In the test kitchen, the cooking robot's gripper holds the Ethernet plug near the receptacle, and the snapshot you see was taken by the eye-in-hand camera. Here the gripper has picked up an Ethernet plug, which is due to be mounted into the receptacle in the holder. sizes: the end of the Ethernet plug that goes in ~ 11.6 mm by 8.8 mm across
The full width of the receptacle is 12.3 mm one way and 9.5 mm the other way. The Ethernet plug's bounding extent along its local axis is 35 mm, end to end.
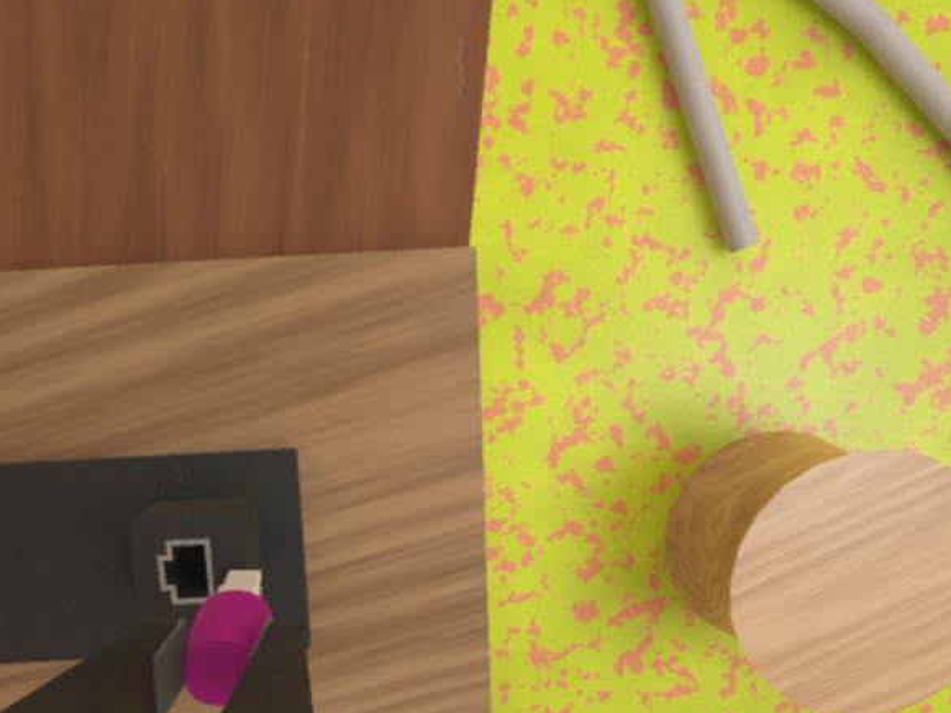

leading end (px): (246, 595)
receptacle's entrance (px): (190, 571)
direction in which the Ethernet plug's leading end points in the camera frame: [-0.05, -0.23, 0.97]
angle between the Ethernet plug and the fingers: 5 degrees
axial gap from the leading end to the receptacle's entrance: 0.004 m
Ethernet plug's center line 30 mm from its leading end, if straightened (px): (214, 650)
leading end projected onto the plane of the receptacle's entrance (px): (249, 589)

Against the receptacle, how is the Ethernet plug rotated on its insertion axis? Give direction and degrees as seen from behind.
Clockwise 3°

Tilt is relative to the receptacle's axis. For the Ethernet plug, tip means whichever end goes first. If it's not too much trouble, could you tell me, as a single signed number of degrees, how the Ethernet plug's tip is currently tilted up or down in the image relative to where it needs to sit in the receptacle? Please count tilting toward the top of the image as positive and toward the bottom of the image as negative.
+4°

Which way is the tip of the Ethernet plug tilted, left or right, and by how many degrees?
Left, 3 degrees

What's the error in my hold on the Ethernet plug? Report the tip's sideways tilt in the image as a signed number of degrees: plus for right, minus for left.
-3°

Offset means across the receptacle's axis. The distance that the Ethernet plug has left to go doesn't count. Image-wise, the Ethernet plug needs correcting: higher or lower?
Higher

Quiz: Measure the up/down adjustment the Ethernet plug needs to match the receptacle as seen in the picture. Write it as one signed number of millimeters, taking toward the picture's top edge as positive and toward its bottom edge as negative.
+4 mm
